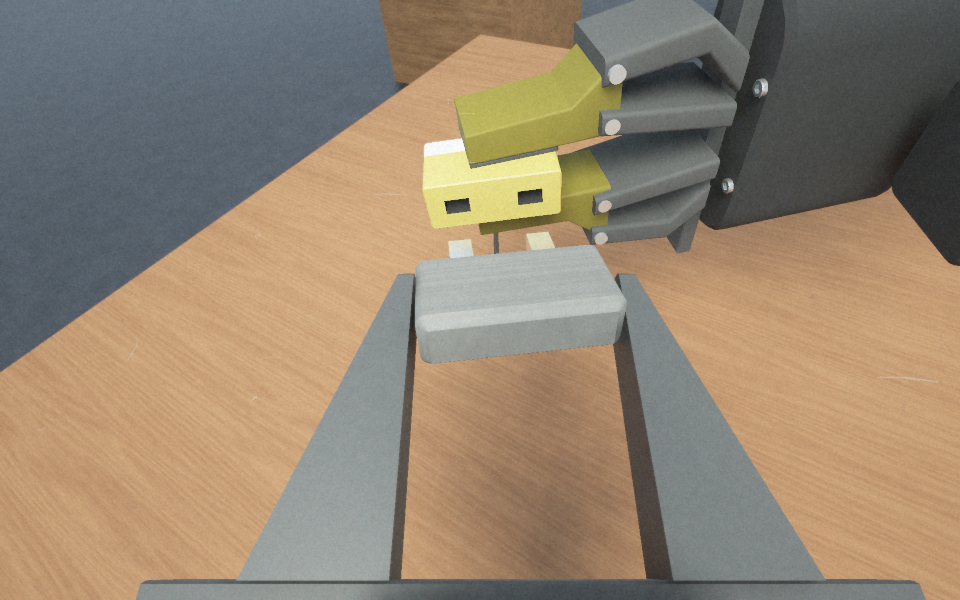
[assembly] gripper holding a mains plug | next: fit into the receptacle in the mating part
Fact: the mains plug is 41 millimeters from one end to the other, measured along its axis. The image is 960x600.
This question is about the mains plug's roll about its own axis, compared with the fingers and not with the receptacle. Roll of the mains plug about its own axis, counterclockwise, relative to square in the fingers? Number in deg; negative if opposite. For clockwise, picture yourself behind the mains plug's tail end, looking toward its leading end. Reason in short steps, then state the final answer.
Across its leading end, its midline runs from (448, 246) to (547, 237)
Square in the fingers, that would run from (448, 244) to (547, 239)
So it's rolled about 3° counterclockwise
=> 3
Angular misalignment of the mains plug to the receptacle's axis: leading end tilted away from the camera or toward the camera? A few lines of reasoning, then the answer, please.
If it were straight, the mains plug would be seen about 44° from end-on
It's seen about 31° from end-on
Its tail end leans 44 - 31 = 13° toward the camera, so its leading end points away from the camera
=> away
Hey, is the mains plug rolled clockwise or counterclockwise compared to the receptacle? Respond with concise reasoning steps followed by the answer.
Across its leading end, its midline runs from (448, 246) to (547, 237)
Matched to the receptacle, that would run from (449, 250) to (547, 233)
So it's rolled about 5° clockwise
=> clockwise
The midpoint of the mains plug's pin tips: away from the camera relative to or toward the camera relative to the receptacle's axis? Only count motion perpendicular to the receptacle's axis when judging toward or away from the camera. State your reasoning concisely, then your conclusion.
Leading end at (498, 241), receptacle at (493, 201)
Gap along the axis ≈ 15.2 mm
Pushed straight in, it lands at (494, 207)
Its miss has a component of 5.8 px away from the camera
Scale that way ≈ 2.6 px/mm
Offset = 5.8 / 2.6 = 2.2 mm
=> away
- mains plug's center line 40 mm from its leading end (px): (522, 333)
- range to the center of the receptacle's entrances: 14.8 cm
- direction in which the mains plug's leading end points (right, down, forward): [-0.10, -0.59, 0.80]
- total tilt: 14 deg
